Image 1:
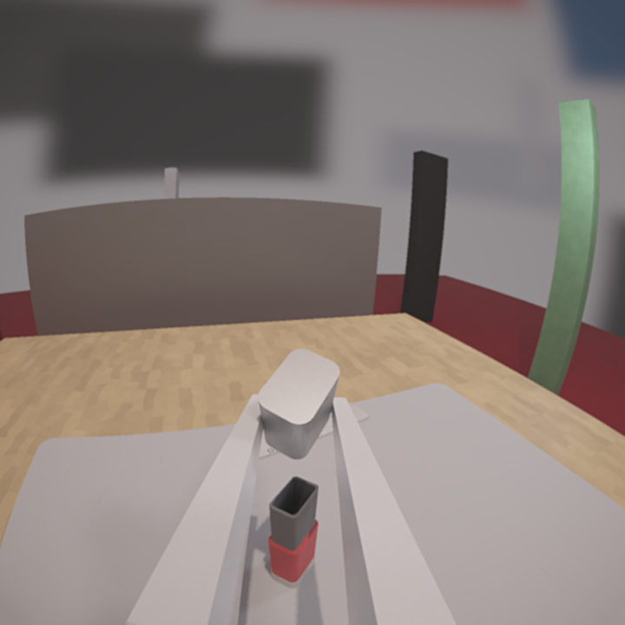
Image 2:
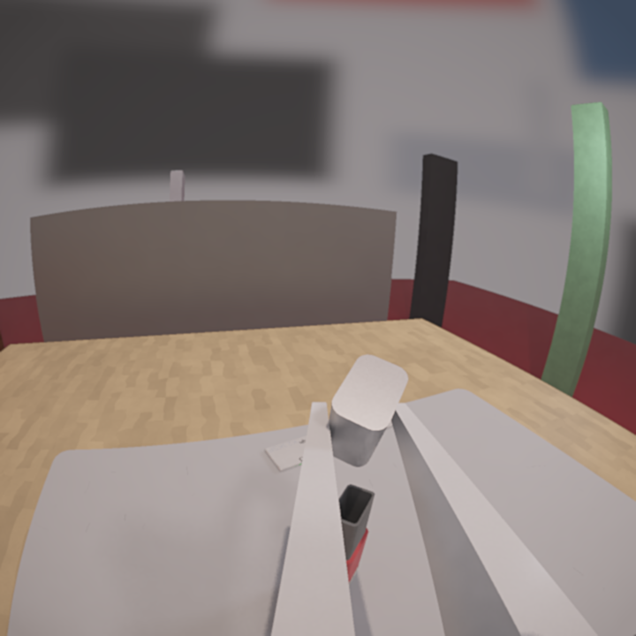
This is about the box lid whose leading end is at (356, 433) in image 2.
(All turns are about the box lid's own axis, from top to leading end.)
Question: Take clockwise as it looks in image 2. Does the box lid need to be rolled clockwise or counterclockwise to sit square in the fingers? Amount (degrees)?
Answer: 29° counterclockwise
